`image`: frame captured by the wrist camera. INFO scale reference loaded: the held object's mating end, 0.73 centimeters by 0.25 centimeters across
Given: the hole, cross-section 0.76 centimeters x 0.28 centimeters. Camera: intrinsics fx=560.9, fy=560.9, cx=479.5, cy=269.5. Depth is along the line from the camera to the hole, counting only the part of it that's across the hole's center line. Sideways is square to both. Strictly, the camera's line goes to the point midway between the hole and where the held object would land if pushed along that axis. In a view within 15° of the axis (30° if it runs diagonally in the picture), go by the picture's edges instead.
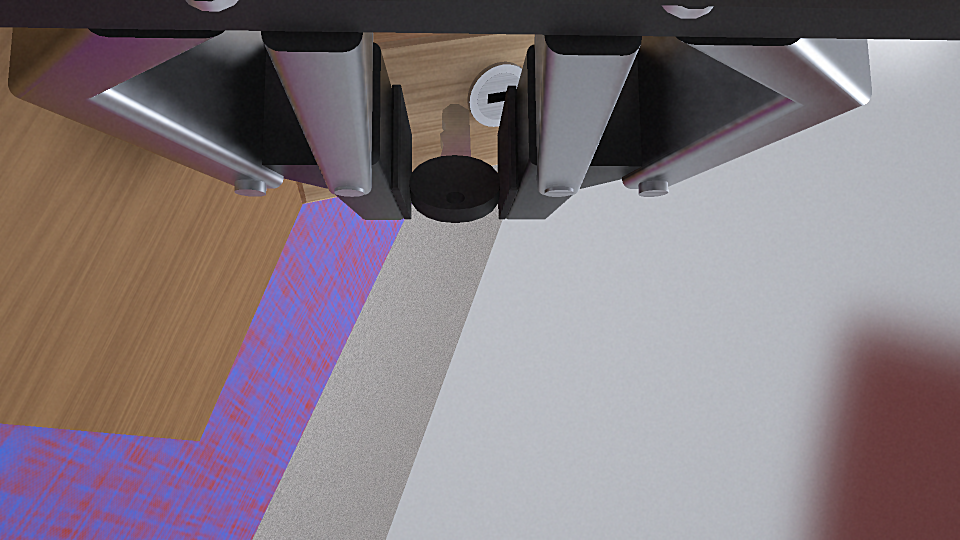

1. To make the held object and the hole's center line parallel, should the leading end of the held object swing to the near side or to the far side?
Near side
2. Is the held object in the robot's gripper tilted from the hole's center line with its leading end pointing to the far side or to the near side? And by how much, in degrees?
12° to the far side
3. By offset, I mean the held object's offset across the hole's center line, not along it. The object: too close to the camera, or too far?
Too close
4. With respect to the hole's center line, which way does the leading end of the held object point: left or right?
Right
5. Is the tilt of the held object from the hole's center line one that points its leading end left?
No
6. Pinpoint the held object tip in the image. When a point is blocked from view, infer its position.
(454, 108)
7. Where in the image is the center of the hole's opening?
(500, 96)
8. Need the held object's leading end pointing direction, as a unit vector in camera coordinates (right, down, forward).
[-0.03, -0.71, 0.70]
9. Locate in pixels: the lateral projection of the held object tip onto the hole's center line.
(503, 100)
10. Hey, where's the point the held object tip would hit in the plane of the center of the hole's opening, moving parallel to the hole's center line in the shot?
(451, 104)
